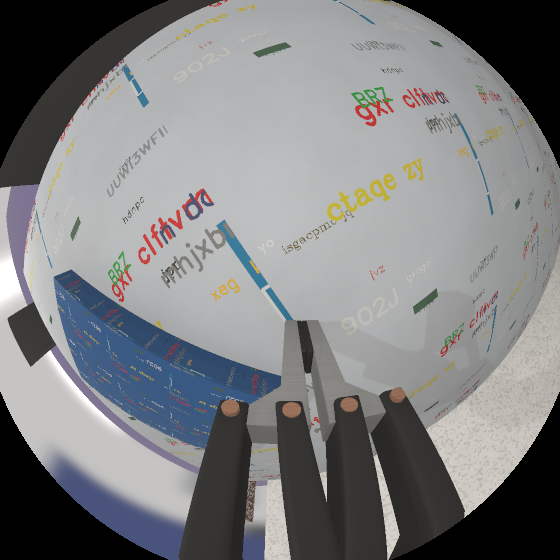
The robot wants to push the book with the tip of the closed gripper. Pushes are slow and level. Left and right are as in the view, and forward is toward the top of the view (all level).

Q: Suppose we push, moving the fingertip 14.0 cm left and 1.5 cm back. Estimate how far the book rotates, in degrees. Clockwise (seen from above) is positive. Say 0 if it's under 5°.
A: -15

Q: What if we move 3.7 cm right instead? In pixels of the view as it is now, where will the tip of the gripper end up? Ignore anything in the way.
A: (370, 327)

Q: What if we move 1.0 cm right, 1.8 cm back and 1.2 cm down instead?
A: (313, 345)
